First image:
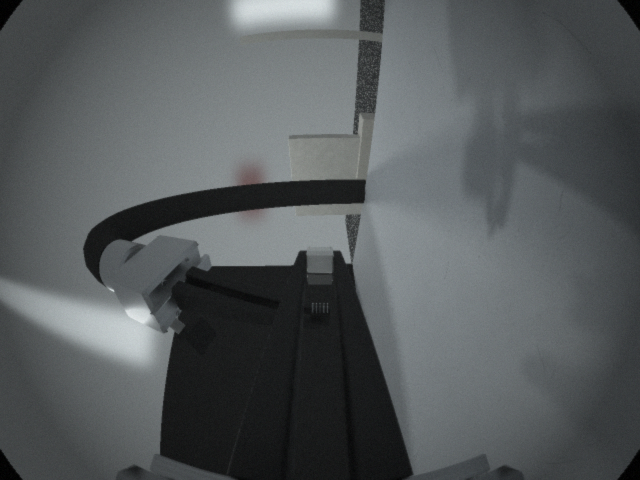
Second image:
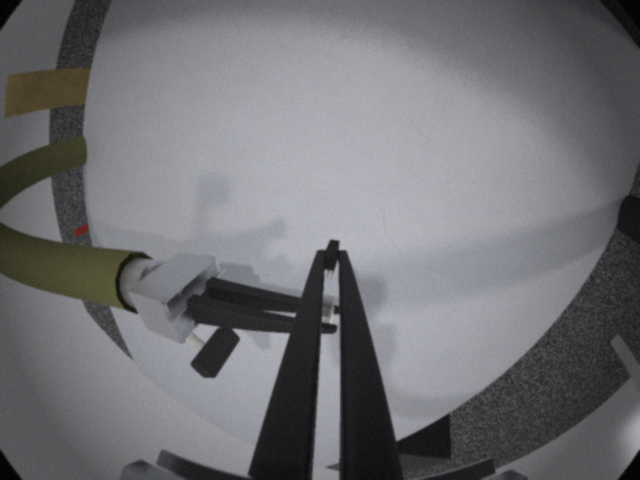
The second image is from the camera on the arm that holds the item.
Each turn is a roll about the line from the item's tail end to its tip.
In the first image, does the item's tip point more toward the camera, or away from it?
Toward
